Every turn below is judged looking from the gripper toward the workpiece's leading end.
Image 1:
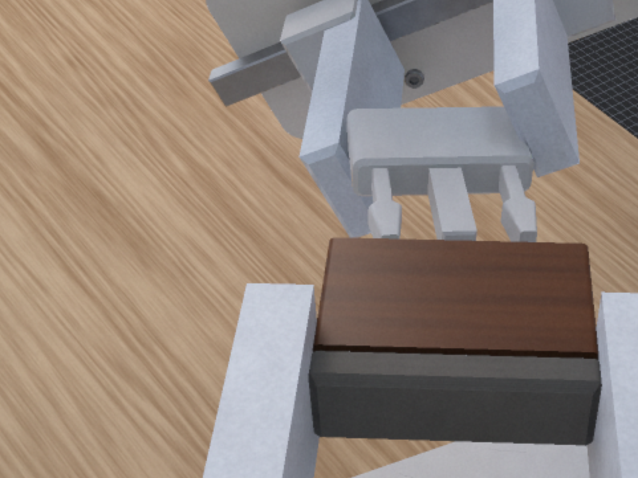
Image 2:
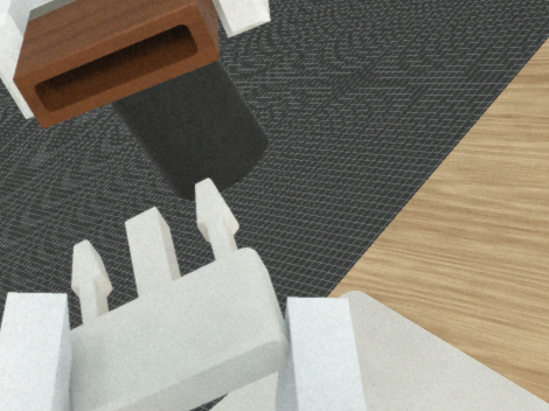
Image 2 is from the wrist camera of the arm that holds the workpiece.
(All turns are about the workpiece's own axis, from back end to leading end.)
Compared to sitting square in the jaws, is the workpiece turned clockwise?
No
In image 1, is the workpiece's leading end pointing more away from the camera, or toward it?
Toward
